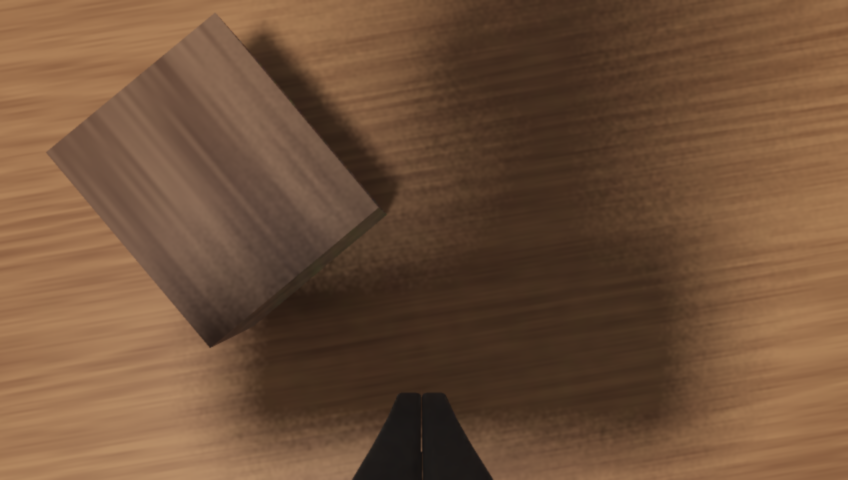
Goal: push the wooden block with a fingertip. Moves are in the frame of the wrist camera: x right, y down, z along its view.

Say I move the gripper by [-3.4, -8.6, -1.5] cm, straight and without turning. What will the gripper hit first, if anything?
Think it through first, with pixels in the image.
Path of the gripper's tip: [421, 401] to [268, 44]
Height above the table: 0.8 cm to 2.3 cm
After 4.0 cm, a finger hits the wooden block at [321, 253].
Answer: The wooden block
